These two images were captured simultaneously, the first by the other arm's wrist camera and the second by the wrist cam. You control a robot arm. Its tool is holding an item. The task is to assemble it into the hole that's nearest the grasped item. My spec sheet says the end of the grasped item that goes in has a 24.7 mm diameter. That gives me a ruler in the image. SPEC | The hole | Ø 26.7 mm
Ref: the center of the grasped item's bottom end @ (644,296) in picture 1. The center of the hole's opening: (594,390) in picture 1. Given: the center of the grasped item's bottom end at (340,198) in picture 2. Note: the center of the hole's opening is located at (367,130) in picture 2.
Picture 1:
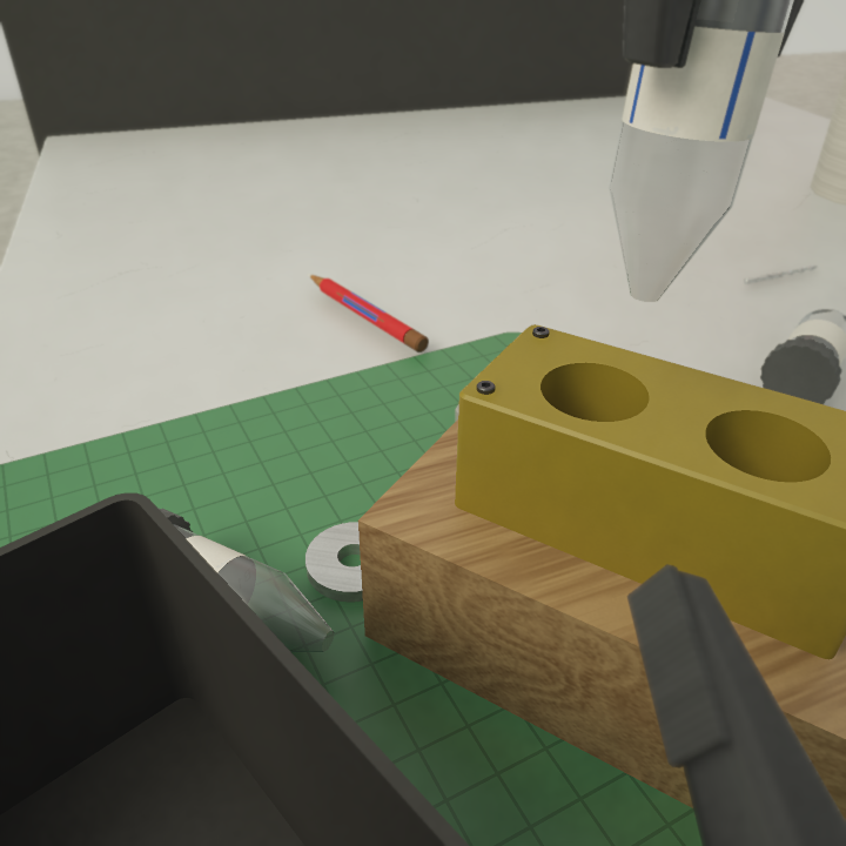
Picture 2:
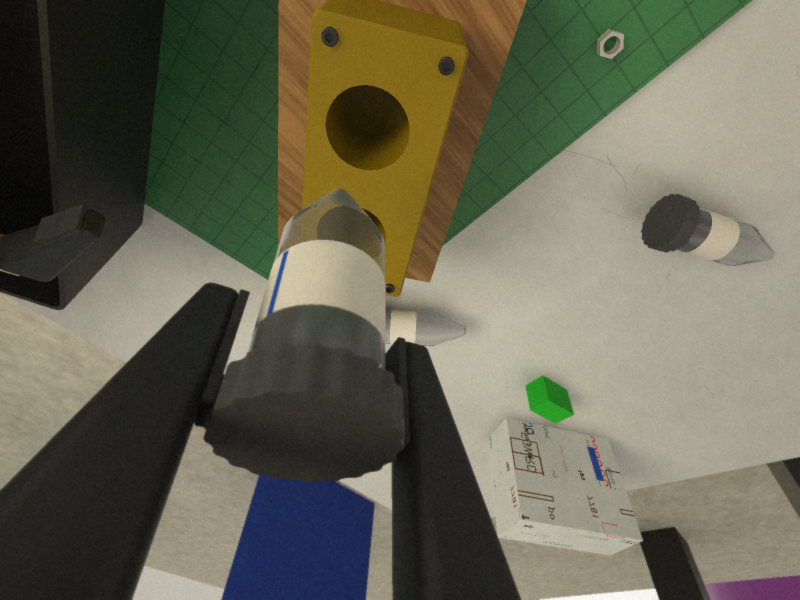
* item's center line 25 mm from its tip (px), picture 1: (673,180)
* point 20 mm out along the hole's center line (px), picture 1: (606,319)
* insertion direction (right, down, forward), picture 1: [-0.01, 0.81, 0.59]
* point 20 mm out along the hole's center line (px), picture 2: (359,157)
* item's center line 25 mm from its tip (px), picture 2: (332,255)
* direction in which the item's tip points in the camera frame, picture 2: [-0.03, -0.71, 0.70]
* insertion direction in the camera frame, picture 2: [0.05, -0.68, 0.73]
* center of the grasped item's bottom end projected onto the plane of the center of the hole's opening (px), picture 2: (354,153)
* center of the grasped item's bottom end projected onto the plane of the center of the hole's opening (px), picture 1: (622,406)

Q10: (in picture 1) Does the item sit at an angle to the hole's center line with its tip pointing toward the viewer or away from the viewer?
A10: toward

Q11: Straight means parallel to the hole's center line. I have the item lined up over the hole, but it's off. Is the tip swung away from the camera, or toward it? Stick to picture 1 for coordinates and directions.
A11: Toward the camera.

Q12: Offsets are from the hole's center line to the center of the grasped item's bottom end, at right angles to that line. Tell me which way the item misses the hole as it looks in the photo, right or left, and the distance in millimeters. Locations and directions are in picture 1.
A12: Right, 7.4 millimeters

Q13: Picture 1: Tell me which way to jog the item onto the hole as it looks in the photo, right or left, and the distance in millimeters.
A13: Left, 7.4 millimeters

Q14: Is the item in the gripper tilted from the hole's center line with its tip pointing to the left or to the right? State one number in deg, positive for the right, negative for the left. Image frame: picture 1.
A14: -3

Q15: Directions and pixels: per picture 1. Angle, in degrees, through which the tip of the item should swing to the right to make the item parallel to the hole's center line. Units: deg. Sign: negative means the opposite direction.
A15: 3

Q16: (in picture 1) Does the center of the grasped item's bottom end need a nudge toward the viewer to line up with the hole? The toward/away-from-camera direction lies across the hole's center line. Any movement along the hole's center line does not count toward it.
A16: no

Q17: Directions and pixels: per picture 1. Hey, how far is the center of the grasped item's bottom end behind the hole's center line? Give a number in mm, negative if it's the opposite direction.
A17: -5.1
